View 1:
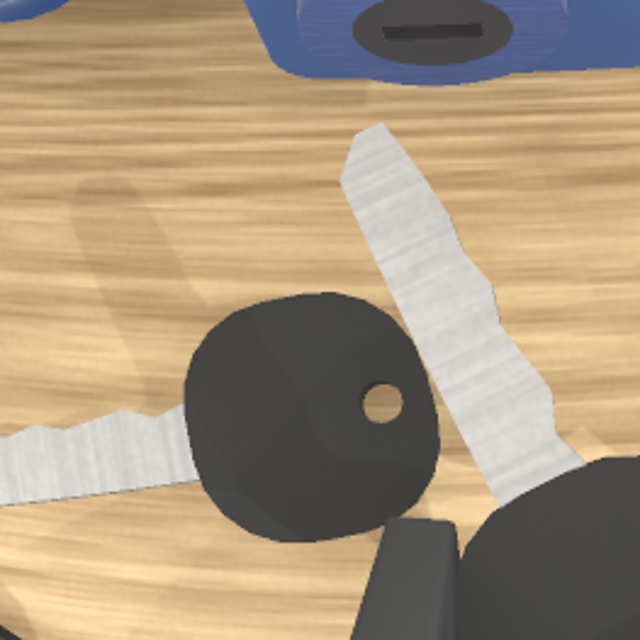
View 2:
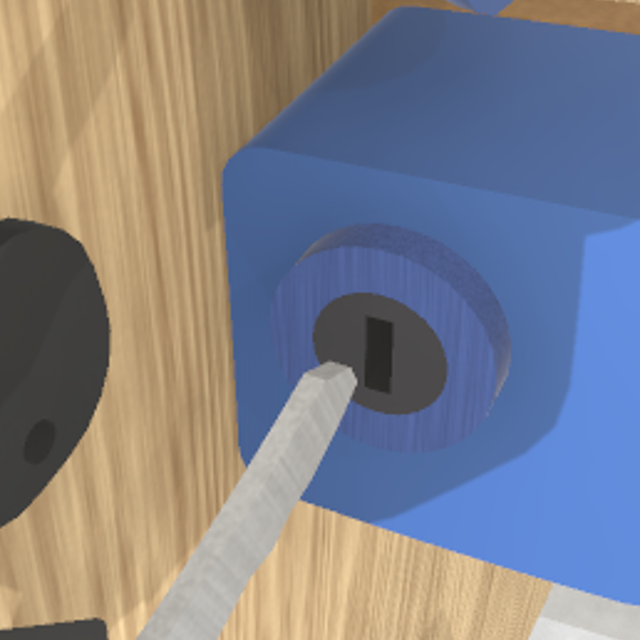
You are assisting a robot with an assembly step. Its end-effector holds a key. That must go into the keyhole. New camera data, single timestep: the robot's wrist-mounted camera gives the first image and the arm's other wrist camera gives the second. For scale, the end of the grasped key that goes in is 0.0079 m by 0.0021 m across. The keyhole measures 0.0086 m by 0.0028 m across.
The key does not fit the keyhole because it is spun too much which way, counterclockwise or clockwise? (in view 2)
counterclockwise
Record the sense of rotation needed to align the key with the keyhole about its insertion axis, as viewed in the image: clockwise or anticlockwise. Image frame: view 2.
clockwise
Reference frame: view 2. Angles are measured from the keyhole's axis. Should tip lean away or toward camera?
away
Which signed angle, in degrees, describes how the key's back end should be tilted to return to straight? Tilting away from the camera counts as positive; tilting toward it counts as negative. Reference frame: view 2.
-23°
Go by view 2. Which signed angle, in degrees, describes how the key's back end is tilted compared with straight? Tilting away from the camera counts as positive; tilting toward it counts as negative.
+23°
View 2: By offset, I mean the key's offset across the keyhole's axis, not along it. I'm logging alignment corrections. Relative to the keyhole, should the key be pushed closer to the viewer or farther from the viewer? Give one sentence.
It should be pushed farther from the viewer.
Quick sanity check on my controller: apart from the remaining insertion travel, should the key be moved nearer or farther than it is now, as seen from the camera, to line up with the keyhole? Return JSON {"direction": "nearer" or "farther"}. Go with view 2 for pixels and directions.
{"direction": "farther"}
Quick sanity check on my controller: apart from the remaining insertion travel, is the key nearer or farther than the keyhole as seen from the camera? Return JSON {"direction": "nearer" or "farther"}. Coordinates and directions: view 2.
{"direction": "nearer"}
